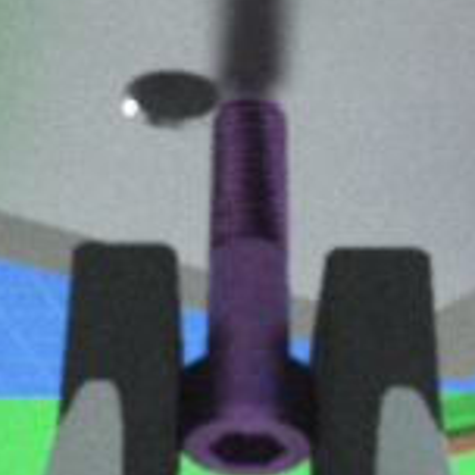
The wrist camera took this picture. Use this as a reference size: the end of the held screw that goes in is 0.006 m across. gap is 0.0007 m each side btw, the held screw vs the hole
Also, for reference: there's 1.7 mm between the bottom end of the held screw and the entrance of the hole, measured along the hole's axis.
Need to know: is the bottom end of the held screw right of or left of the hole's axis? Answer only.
right

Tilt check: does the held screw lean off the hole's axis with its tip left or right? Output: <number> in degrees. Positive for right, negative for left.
-1

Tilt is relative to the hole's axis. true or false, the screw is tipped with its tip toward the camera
false

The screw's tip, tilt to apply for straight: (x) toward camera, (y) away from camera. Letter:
x

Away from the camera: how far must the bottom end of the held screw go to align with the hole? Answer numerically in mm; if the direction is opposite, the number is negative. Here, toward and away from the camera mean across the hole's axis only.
0.7

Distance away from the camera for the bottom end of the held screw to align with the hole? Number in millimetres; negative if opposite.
0.7
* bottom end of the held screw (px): x=249, y=118
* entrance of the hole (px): x=174, y=101
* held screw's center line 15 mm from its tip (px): x=248, y=272
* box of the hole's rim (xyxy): [128, 74, 220, 126]
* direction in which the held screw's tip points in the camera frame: [0.03, -0.77, 0.63]
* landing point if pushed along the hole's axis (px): x=250, y=100
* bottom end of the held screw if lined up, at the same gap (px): x=173, y=119
